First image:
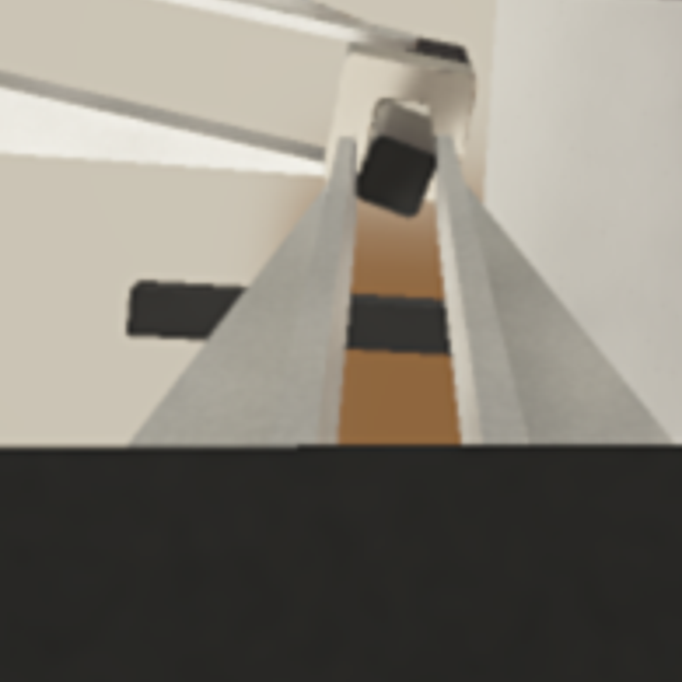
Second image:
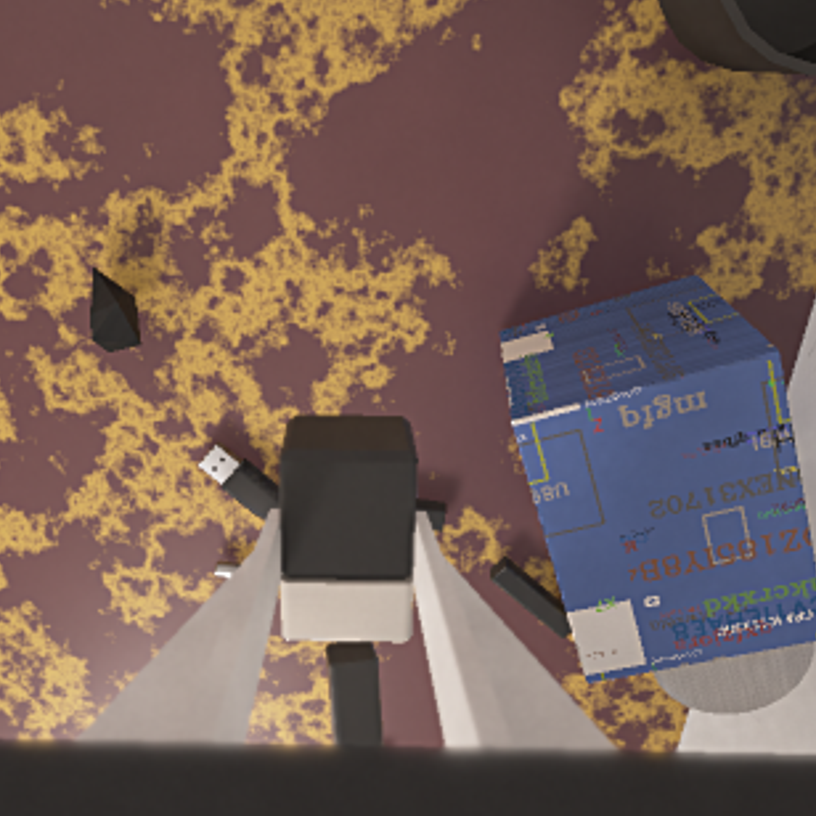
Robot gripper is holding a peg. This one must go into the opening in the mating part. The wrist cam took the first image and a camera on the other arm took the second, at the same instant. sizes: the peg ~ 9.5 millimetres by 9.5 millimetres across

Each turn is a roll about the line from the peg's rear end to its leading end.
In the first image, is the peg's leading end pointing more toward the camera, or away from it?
Away
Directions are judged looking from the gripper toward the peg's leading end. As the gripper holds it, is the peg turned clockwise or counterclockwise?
Clockwise
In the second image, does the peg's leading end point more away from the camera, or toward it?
Toward
